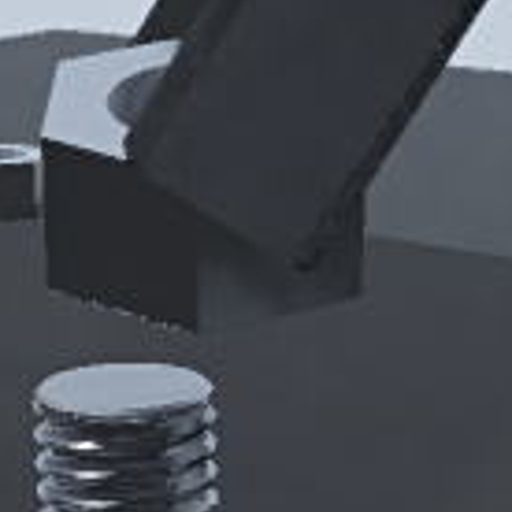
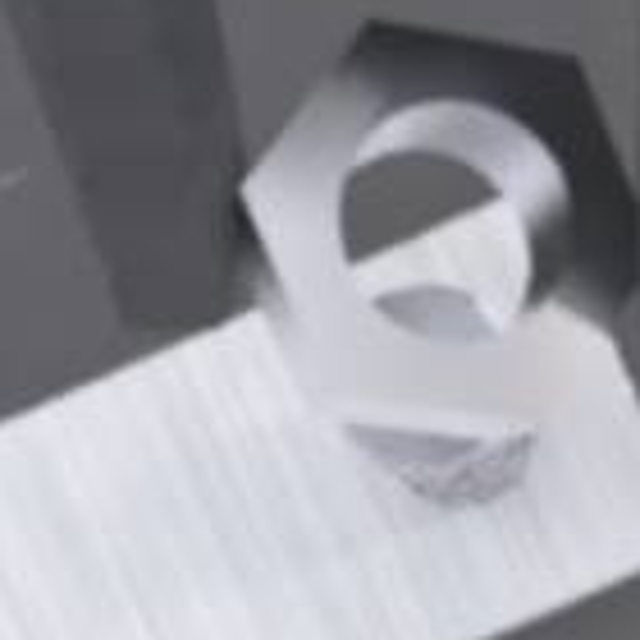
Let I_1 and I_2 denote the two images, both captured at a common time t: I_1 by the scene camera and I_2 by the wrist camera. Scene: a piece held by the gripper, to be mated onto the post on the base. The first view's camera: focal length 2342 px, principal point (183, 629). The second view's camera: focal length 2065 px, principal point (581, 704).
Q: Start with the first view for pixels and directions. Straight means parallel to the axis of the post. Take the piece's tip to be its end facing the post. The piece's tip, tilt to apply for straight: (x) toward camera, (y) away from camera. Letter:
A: x
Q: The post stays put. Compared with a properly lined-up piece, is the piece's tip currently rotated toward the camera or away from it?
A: The tip is rotated 14° away from the camera.
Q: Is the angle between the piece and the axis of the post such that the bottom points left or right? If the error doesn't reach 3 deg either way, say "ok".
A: ok
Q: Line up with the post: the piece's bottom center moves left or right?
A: left
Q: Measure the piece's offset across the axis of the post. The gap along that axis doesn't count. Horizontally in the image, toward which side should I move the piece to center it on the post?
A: The left.
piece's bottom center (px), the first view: (207, 253)
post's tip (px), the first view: (123, 385)
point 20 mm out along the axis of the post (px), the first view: (115, 151)
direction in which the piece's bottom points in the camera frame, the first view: [0.00, 0.81, 0.59]
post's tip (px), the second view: (424, 377)
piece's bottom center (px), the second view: (421, 259)
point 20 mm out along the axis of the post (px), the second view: (404, 344)
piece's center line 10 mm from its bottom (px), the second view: (446, 233)
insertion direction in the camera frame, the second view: [0.00, -0.04, 1.00]
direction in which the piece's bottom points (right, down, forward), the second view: [-0.25, -0.03, 0.97]
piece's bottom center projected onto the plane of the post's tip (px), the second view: (431, 283)
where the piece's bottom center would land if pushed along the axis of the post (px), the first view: (210, 383)
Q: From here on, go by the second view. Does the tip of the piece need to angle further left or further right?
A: Further right
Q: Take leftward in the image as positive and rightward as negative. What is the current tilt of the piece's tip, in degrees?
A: 14°
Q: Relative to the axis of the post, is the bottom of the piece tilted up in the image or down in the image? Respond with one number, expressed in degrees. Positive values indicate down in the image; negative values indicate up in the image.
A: 1
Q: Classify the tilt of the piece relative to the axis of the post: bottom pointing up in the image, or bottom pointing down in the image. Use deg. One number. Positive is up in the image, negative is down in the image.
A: -1
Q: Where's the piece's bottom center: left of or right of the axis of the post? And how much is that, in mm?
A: right, 1 mm
